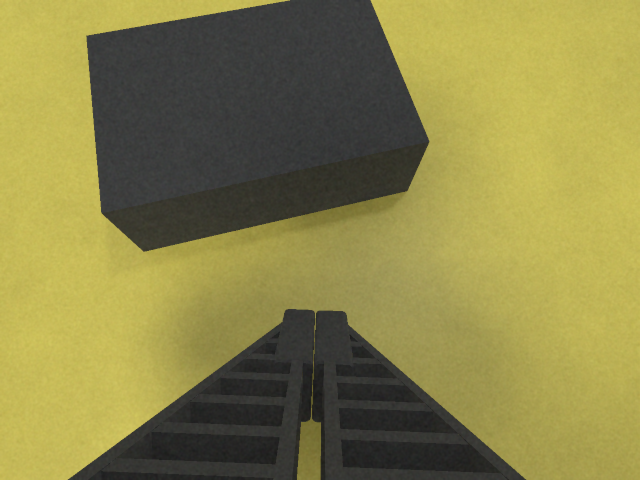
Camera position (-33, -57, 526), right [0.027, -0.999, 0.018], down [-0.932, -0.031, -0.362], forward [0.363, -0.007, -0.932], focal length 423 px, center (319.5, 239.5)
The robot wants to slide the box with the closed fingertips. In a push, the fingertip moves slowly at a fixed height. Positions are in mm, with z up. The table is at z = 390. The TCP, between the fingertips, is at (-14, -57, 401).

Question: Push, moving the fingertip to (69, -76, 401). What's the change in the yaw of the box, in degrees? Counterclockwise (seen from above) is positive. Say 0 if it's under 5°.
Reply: 36

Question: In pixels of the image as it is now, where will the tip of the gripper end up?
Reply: (372, 104)

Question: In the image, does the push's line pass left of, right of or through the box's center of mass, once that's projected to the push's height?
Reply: Right of it

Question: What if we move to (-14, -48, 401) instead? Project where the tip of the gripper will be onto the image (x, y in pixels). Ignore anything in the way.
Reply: (282, 333)

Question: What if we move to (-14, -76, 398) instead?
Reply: (378, 337)
